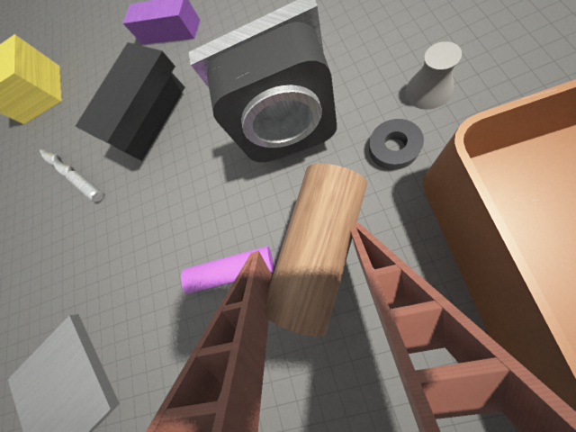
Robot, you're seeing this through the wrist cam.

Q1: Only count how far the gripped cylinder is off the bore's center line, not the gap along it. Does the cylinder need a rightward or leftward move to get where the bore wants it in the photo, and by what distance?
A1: Leftward, 15.2 mm

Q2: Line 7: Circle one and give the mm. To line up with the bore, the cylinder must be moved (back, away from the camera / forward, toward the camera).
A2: Forward, toward the camera, 8.2 mm

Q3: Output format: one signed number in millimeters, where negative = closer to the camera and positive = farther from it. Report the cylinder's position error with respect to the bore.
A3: 8.2

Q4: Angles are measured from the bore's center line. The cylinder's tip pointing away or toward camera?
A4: toward

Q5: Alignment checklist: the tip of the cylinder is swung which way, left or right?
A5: right
